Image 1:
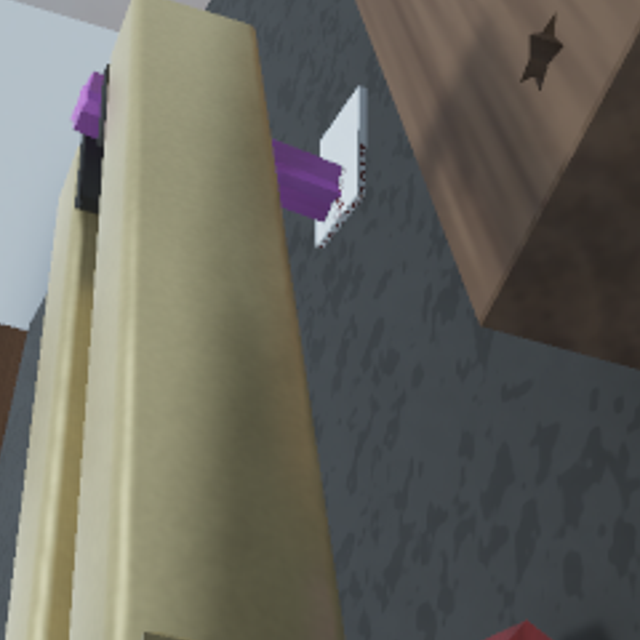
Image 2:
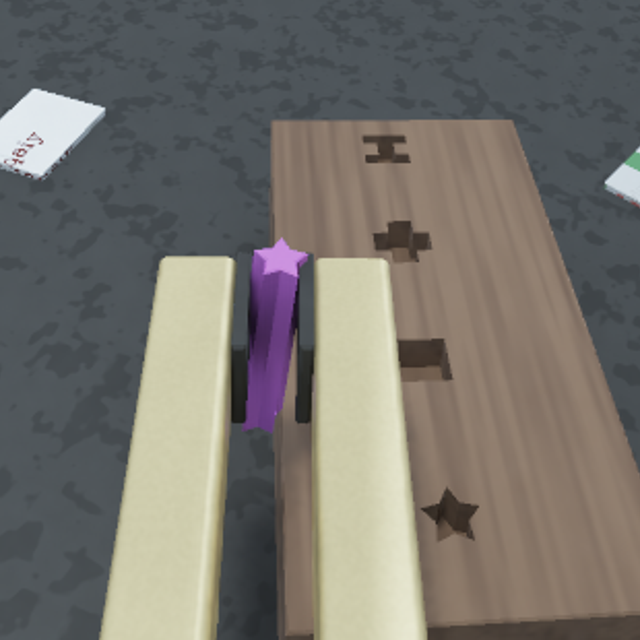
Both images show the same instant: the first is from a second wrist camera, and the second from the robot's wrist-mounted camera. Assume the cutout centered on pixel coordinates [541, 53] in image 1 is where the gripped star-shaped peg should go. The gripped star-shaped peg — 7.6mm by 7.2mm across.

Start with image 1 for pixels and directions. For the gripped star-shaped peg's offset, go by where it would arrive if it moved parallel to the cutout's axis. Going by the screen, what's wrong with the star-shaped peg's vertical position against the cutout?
It's low
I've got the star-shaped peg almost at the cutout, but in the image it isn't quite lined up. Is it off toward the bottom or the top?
bottom
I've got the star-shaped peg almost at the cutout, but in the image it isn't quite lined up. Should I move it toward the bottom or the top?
top
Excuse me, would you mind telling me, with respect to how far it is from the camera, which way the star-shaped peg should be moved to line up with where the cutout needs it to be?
Nearer the camera
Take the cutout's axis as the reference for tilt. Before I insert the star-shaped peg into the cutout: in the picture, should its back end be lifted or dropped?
Dropped
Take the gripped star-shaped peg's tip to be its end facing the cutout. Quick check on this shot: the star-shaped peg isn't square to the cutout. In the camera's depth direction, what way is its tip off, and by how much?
Away from the camera, 2.0°
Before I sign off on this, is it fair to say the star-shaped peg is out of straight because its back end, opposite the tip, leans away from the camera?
No
